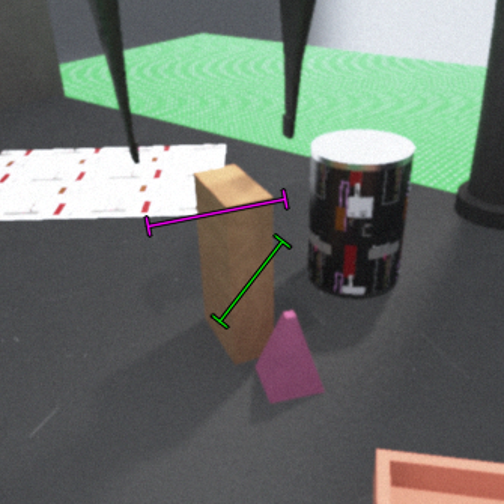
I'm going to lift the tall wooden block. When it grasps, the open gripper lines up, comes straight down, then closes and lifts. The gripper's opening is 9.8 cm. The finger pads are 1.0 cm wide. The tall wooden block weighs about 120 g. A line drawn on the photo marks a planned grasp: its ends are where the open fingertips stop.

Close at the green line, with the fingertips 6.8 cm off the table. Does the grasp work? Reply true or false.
false
